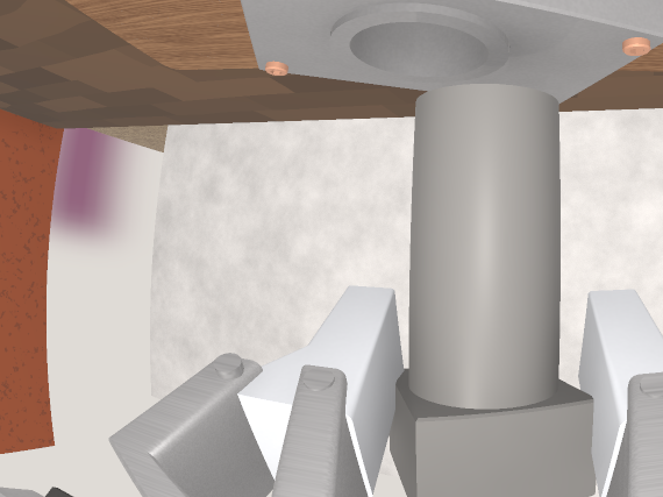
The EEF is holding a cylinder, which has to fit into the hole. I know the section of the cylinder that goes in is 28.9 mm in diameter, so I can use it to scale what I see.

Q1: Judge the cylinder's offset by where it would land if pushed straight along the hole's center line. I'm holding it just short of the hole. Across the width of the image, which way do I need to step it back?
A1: To the left.
